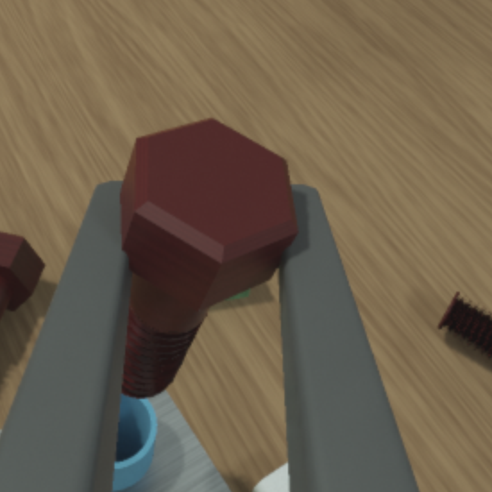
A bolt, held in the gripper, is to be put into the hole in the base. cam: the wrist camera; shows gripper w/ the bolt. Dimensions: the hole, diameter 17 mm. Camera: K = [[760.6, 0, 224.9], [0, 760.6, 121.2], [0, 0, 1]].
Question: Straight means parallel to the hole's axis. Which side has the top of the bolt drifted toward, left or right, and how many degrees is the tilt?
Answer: Right, 9.1°

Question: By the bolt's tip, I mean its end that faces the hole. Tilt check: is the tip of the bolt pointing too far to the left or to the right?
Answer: left

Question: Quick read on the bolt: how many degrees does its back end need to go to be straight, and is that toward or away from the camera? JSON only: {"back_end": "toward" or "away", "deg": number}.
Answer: {"back_end": "away", "deg": 2.7}

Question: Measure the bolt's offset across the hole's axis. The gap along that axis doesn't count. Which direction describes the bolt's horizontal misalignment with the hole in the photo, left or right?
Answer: Right

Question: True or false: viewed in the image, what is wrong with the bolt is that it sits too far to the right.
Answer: True

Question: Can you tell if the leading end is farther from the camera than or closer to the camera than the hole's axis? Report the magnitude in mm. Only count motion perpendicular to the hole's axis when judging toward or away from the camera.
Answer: farther, 0.2 mm
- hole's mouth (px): [113, 425]
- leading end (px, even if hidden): [138, 363]
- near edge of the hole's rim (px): [110, 462]
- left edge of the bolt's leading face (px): [103, 359]
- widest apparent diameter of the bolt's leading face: 71 px
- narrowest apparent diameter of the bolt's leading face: 65 px
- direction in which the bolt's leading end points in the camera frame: [-0.28, 0.69, 0.67]
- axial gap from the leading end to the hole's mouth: 26.5 mm
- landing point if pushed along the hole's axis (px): [132, 425]
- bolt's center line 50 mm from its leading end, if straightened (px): [153, 198]
